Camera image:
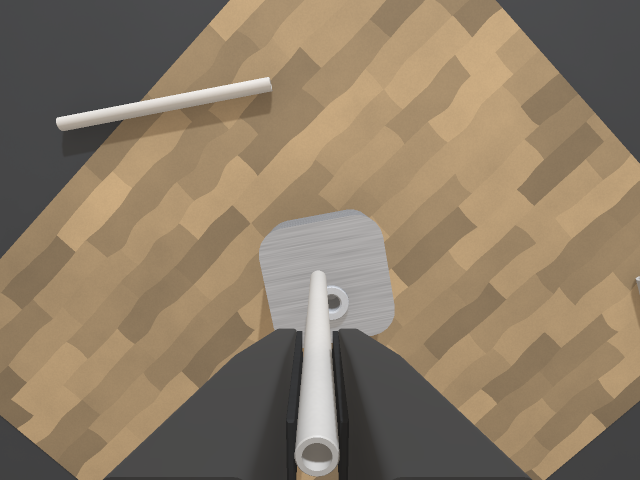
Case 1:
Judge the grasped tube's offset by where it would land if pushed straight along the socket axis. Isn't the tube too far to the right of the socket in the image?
No

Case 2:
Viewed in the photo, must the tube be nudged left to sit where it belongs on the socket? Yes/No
No

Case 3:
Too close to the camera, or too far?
Too close.

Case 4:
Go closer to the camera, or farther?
Farther.

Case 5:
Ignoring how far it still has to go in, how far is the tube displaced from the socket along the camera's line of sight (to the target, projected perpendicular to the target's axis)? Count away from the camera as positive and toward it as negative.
-13 mm
